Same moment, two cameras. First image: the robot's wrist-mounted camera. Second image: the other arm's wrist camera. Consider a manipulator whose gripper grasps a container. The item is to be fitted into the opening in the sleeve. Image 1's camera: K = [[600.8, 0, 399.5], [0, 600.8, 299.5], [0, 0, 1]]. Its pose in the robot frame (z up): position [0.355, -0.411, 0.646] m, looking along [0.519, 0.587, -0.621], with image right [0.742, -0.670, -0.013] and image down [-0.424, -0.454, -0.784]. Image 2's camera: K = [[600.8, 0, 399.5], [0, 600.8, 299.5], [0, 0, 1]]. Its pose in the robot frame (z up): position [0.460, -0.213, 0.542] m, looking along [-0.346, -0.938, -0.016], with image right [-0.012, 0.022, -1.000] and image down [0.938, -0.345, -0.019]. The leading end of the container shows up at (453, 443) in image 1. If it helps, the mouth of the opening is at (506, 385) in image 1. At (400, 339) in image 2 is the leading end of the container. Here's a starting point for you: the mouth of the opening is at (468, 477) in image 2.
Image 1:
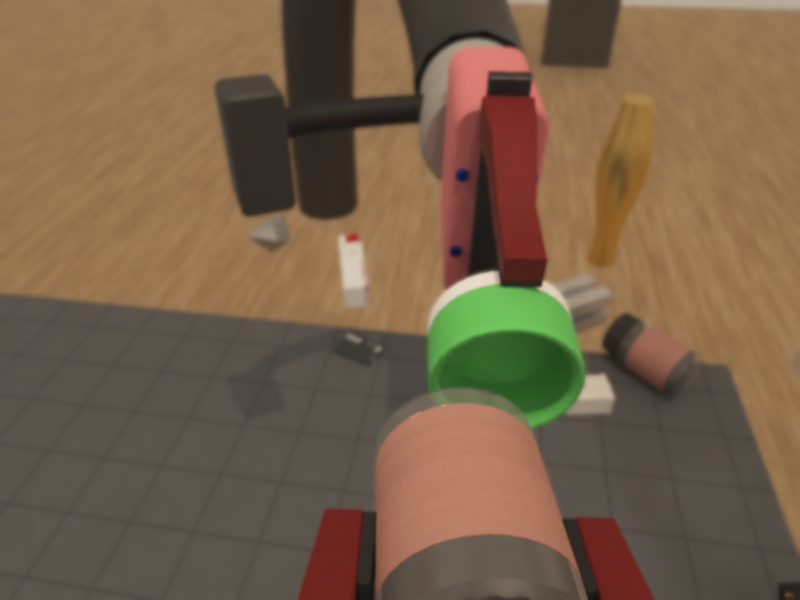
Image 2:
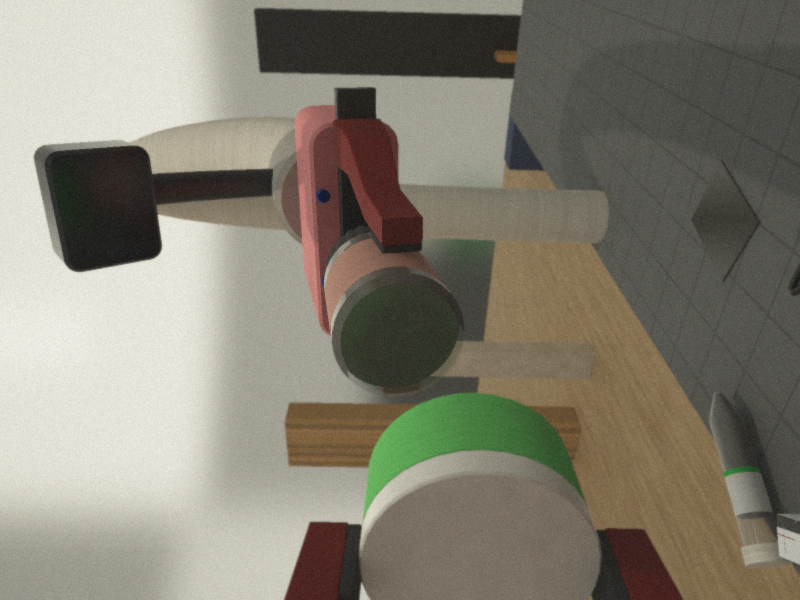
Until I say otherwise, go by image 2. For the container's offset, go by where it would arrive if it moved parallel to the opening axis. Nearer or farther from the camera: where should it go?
farther
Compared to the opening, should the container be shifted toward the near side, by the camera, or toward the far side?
Toward the far side, 17.2 mm.
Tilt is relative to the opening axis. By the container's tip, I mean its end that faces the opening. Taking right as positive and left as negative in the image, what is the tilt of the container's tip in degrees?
11°
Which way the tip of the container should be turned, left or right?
It should be turned to the left.
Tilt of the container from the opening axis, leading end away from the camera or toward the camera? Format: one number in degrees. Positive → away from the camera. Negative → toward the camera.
-3
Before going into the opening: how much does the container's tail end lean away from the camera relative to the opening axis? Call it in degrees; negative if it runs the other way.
+3
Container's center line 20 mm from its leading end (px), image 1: (465, 517)
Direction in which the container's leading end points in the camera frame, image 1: [-0.03, -0.49, 0.87]
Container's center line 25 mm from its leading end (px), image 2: (386, 305)
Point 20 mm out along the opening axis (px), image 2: (462, 422)
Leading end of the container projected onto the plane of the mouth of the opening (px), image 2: (396, 411)
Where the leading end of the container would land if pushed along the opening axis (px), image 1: (449, 343)
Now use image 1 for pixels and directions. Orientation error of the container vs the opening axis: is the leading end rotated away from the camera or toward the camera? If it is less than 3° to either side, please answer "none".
Away
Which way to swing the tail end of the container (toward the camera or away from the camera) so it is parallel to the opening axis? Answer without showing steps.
Away
